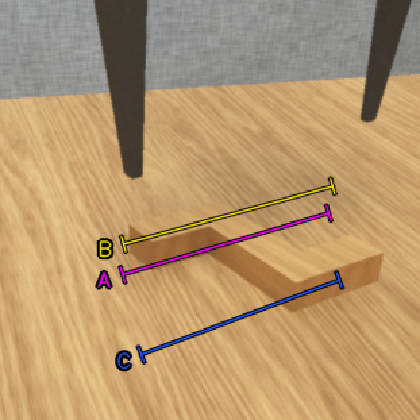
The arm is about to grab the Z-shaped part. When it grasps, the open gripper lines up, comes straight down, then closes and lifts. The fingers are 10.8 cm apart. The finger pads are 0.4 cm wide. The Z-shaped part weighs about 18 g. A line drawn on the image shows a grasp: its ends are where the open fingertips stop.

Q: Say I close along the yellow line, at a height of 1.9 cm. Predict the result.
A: The fingers miss it, and close on air.
